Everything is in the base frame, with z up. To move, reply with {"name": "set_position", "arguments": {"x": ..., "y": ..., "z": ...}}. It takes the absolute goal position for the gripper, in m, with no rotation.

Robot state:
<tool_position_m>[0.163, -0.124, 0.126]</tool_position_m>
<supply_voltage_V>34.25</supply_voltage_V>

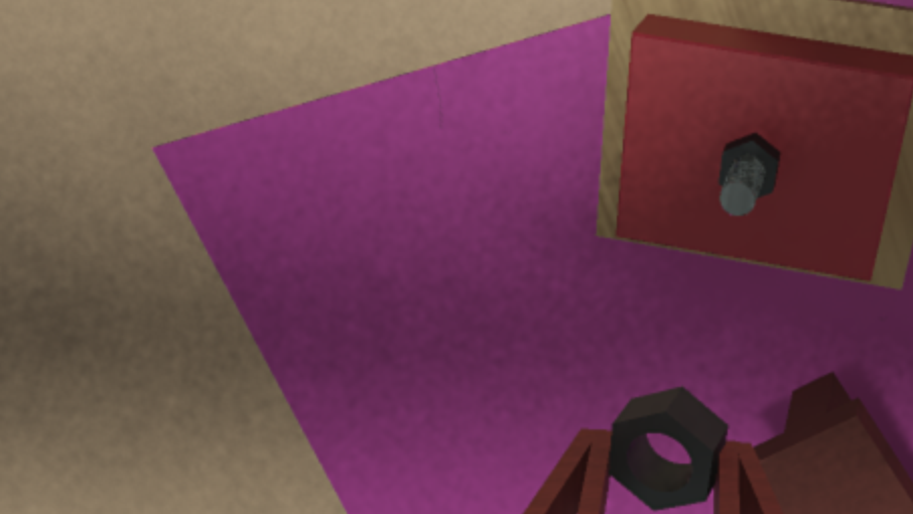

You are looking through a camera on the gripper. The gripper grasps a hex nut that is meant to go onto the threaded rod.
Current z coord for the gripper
0.126 m
